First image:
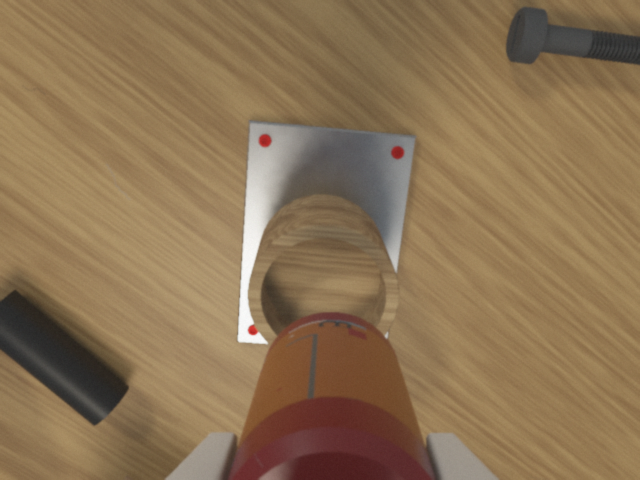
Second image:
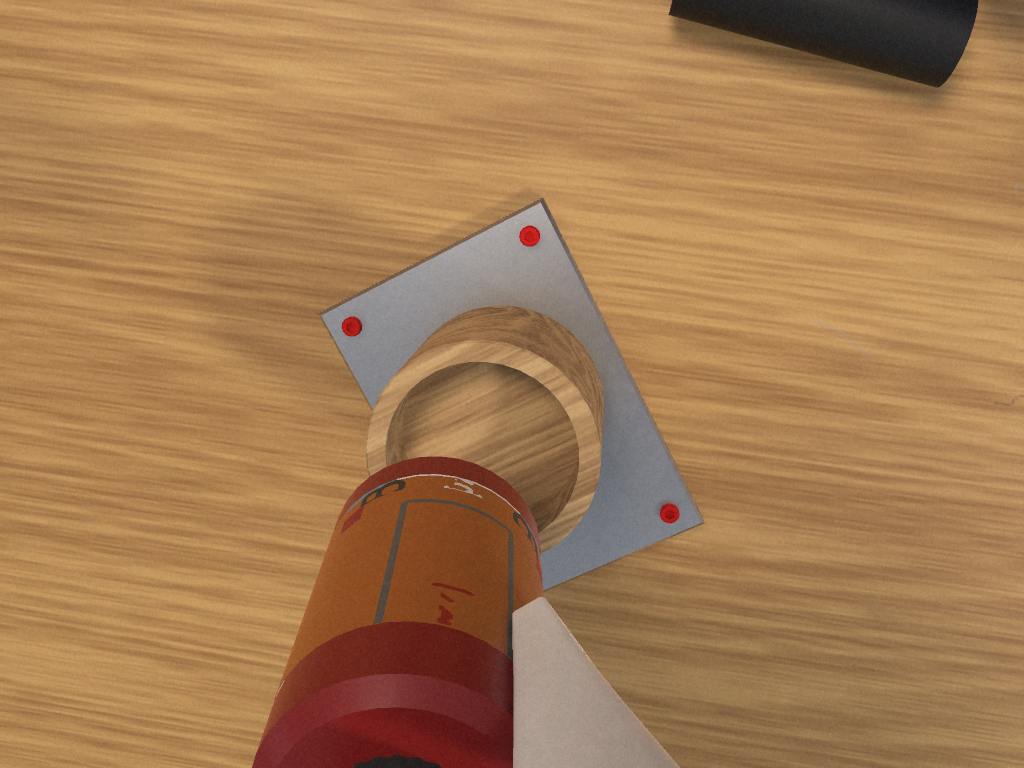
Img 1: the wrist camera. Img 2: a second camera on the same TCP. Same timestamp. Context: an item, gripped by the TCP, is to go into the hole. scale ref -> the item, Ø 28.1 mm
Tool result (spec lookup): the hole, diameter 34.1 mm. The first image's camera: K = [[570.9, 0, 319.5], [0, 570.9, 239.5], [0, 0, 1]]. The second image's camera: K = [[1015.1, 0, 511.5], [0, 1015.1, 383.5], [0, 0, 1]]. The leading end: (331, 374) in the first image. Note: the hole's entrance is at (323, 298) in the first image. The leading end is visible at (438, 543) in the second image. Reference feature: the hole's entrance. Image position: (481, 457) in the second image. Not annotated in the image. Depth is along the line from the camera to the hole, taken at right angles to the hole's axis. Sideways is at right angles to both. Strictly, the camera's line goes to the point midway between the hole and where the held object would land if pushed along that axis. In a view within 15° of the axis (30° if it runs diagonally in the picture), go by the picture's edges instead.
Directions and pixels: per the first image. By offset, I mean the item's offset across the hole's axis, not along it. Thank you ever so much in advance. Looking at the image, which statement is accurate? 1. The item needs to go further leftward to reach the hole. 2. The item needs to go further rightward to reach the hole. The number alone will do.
1
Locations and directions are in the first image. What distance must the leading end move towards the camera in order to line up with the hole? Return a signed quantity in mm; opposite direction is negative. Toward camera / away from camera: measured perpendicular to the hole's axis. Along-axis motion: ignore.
1
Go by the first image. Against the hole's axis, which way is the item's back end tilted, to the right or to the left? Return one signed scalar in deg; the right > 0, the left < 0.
-1
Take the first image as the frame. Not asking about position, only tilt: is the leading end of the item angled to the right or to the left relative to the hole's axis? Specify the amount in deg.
1° right
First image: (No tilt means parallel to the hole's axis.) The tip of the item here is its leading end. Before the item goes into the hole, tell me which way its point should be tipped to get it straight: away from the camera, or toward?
Toward
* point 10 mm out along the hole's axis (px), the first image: (324, 313)
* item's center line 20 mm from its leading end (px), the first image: (331, 420)
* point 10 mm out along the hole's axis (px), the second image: (473, 476)
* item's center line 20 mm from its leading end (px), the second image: (426, 625)
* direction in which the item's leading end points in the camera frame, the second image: [0.00, -0.34, 0.94]
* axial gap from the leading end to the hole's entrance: 39 mm
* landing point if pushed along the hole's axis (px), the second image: (475, 456)
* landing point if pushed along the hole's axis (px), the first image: (326, 300)
